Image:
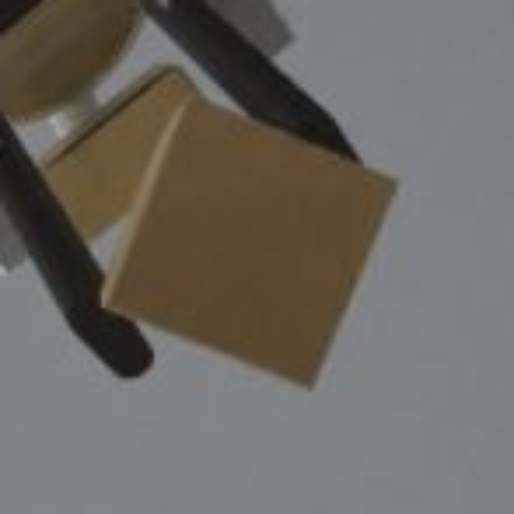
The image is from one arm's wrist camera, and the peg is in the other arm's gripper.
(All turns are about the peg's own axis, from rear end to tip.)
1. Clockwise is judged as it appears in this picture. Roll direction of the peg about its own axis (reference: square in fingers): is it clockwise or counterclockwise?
counterclockwise

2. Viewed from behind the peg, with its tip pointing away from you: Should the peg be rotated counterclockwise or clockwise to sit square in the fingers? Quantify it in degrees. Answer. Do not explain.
counterclockwise, 29°

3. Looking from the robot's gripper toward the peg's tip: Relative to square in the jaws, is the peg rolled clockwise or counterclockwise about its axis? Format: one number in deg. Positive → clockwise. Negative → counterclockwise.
+29
